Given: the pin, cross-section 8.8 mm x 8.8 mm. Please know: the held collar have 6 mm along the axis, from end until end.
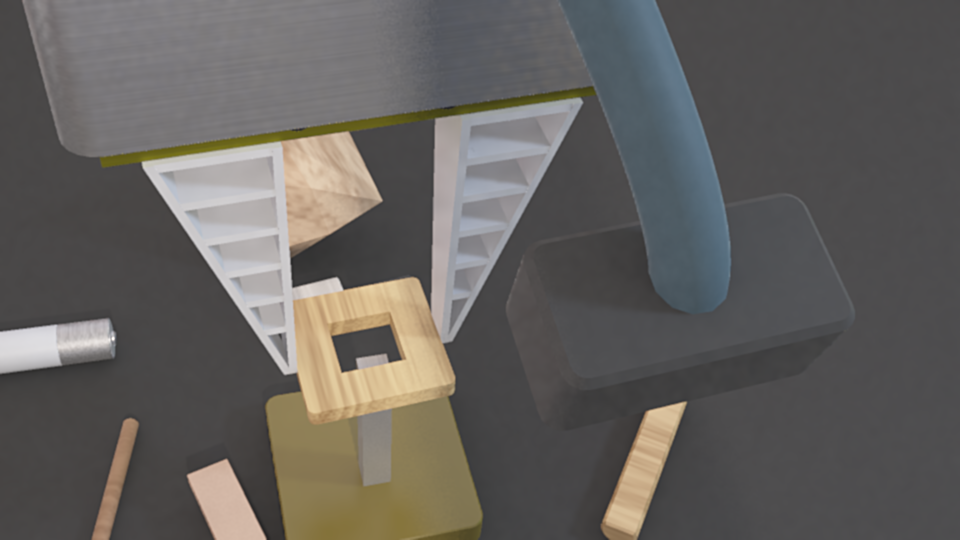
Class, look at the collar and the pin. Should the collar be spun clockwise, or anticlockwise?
clockwise
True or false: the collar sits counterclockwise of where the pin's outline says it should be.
True.
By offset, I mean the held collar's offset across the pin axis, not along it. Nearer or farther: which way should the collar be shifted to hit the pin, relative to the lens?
Nearer
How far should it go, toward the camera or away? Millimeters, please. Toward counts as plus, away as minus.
+3.5 mm
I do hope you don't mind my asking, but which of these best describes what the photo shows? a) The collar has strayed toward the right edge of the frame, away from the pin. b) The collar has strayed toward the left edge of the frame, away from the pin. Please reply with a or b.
b
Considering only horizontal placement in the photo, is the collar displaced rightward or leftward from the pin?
It's displaced leftward.
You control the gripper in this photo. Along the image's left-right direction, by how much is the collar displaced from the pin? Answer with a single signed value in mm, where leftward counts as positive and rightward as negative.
+2.1 mm
